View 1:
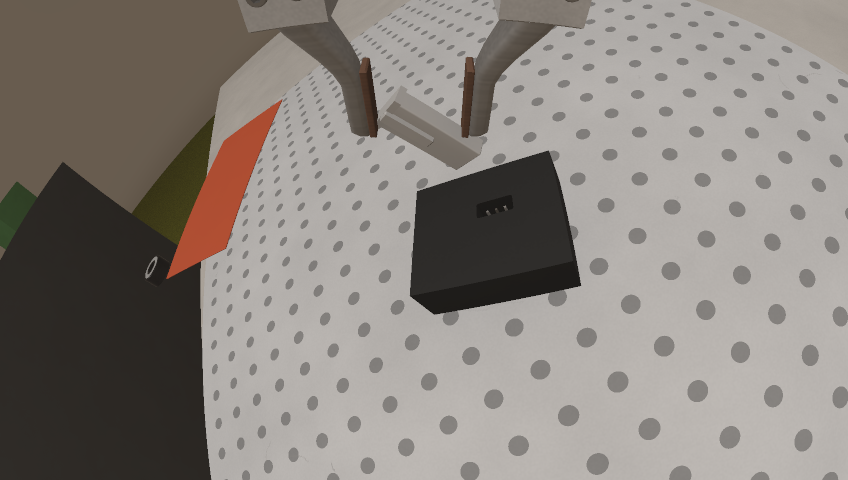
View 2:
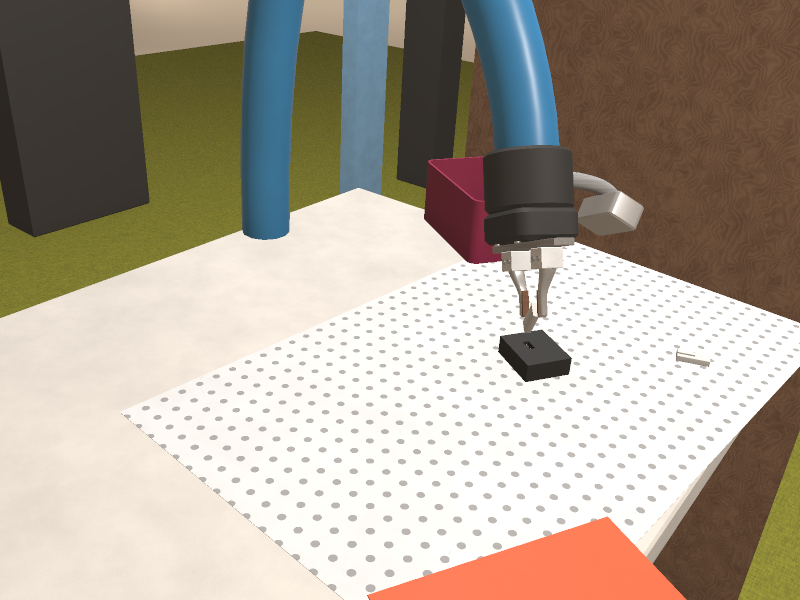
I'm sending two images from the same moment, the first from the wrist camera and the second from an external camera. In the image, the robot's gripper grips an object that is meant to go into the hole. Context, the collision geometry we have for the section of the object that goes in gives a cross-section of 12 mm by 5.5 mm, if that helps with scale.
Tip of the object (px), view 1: (469, 155)
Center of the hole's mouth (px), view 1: (494, 206)
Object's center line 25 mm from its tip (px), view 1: (396, 112)
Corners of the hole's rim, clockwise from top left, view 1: (476, 204), (511, 194), (513, 208), (476, 218)
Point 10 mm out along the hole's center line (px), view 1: (482, 187)
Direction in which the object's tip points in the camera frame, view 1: [0.83, 0.40, 0.40]
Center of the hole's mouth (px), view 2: (528, 345)
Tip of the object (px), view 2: (526, 327)
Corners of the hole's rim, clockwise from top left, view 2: (522, 342), (528, 341), (535, 348), (529, 349)
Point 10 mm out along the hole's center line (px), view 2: (530, 335)
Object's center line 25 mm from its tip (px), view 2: (534, 311)
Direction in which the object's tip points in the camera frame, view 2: [-0.14, 0.55, 0.82]
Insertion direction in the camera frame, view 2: [-0.05, 0.88, 0.47]
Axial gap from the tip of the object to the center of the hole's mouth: 19 mm
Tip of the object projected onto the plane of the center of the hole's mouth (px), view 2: (523, 346)
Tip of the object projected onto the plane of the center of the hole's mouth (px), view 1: (492, 194)

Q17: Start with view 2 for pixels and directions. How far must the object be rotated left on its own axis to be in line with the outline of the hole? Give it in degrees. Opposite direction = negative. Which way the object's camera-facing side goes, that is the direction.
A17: -15

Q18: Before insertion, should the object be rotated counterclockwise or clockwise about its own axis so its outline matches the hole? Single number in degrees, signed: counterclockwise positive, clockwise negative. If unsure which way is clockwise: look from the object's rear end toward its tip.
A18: 15

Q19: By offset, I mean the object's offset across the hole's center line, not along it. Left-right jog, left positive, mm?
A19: -4 mm

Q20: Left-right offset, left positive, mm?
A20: 4 mm

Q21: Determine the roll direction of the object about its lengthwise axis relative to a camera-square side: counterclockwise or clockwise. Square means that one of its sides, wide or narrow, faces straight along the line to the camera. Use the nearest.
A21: Counterclockwise

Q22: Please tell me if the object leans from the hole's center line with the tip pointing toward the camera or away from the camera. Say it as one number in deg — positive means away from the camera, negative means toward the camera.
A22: 27

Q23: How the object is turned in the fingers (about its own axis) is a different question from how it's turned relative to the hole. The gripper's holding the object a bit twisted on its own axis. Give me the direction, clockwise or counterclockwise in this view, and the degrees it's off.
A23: Clockwise, 23°

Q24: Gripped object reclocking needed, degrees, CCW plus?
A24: +23°

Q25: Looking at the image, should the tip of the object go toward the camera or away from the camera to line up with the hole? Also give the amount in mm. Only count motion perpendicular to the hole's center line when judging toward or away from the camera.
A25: Away, 3 mm

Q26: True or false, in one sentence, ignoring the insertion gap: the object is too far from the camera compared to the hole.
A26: False, it is not too far from the camera.

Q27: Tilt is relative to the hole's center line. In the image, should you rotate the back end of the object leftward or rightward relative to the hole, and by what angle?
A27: Leftward, 11°
